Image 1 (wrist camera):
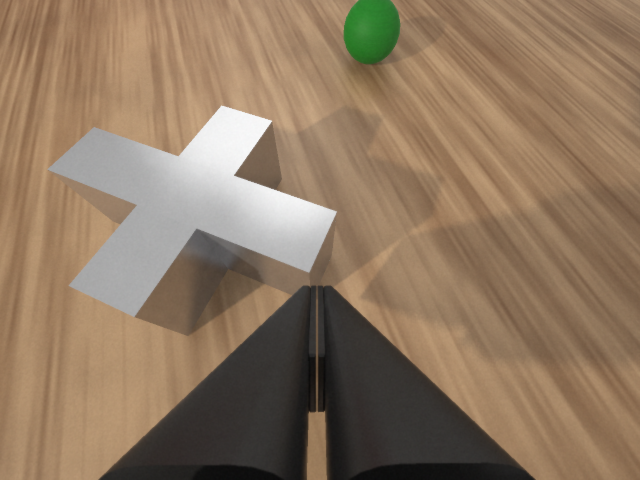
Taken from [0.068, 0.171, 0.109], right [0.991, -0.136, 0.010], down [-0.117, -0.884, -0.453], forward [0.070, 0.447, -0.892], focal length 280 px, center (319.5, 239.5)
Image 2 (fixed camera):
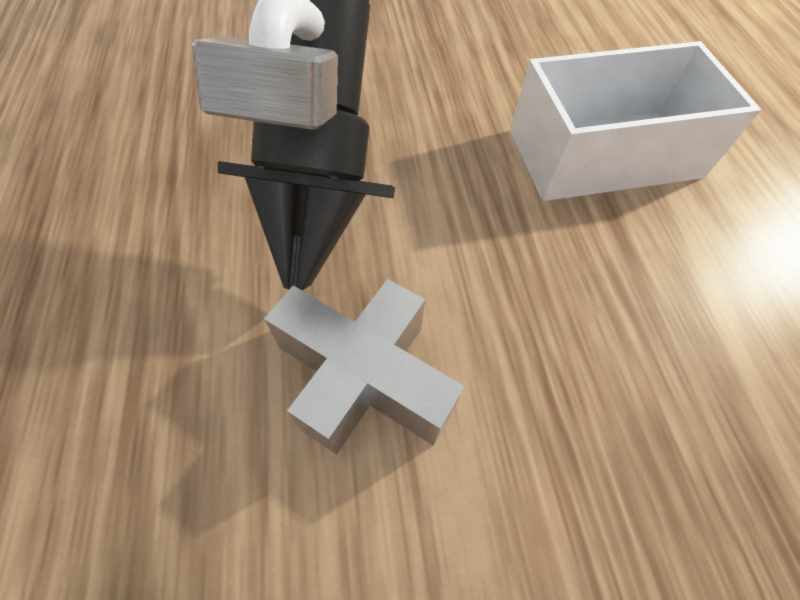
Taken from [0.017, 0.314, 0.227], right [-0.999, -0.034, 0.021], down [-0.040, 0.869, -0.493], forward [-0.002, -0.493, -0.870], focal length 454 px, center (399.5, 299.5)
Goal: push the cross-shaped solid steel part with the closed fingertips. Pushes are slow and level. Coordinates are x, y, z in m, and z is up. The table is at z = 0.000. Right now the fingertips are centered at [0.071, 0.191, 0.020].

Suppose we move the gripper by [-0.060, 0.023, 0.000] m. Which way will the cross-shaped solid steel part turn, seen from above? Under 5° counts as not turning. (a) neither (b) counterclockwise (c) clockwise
c

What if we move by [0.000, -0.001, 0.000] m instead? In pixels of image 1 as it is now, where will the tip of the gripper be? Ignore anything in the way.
[317, 313]

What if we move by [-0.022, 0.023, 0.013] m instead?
[236, 234]

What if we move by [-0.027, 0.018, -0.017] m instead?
[242, 282]

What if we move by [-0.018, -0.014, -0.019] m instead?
[272, 366]
